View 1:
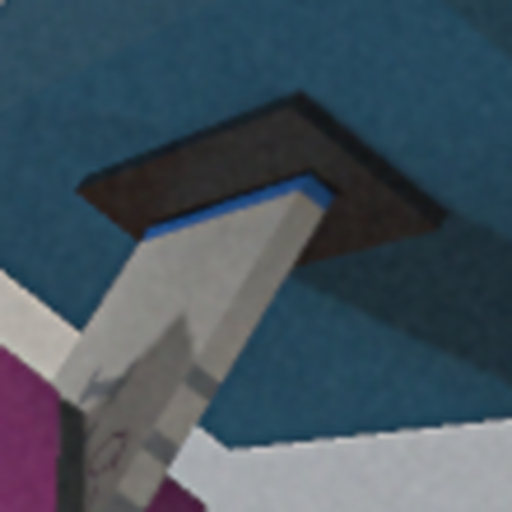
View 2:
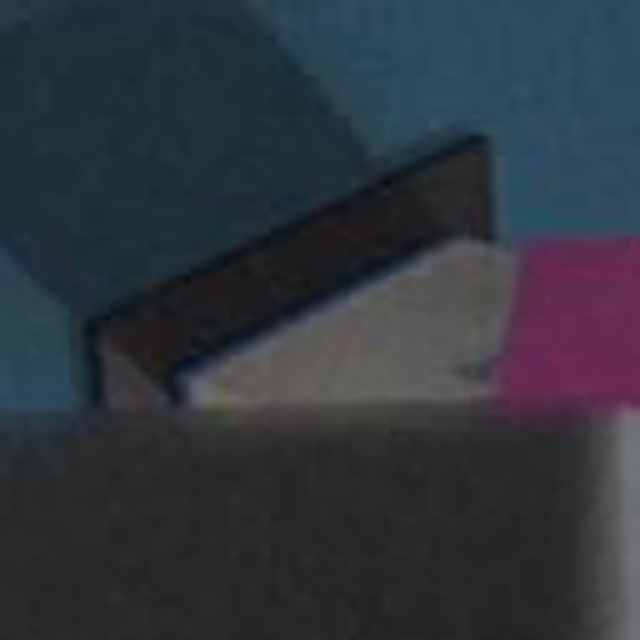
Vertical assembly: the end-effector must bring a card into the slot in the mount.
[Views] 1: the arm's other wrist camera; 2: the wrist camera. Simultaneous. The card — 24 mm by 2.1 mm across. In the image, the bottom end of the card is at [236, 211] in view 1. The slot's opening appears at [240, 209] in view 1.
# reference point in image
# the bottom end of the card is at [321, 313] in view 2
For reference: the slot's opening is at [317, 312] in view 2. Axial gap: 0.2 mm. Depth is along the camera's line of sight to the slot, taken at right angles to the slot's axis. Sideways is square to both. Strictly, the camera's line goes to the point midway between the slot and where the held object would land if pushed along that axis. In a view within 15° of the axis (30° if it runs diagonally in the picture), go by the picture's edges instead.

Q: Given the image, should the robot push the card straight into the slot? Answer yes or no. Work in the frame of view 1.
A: Yes. It's lined up and straight, so slide it straight in.
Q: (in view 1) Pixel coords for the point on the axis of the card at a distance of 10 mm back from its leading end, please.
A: [161, 332]
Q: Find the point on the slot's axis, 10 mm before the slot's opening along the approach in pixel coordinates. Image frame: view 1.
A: [164, 330]
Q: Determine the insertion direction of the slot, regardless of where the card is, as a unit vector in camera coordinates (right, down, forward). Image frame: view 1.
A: [0.52, -0.74, 0.43]
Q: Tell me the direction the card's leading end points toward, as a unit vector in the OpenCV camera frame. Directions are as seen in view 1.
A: [0.52, -0.74, 0.43]
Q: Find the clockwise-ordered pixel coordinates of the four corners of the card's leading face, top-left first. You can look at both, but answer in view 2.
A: [175, 372], [449, 232], [450, 261], [178, 404]
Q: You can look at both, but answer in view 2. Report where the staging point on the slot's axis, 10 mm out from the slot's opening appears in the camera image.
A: [431, 353]
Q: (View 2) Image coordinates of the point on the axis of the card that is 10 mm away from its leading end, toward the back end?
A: [435, 355]
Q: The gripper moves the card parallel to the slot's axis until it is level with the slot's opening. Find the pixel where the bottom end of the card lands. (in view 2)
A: [318, 312]
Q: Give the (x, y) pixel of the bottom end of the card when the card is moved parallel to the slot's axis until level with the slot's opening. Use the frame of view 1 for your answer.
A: [238, 208]
